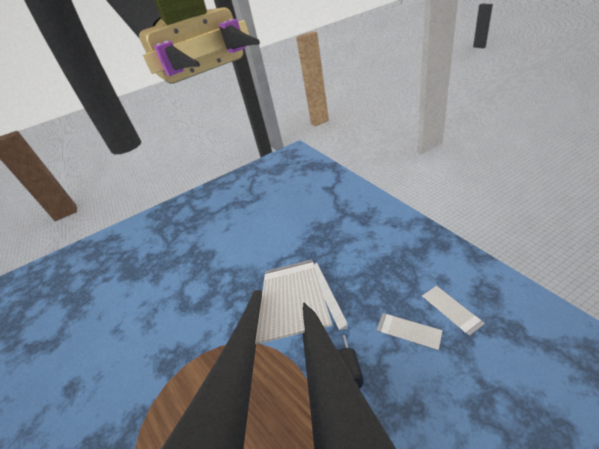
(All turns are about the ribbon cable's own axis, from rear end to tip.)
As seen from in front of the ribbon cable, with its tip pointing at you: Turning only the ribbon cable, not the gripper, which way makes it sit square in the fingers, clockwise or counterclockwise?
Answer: Counterclockwise
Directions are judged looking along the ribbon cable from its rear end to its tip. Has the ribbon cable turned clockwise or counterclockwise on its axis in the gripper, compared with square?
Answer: Counterclockwise
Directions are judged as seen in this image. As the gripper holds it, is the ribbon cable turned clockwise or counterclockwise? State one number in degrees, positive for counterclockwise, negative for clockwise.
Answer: +14.9
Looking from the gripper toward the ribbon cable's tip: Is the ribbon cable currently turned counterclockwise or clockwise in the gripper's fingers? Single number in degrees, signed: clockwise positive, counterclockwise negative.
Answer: -14.9
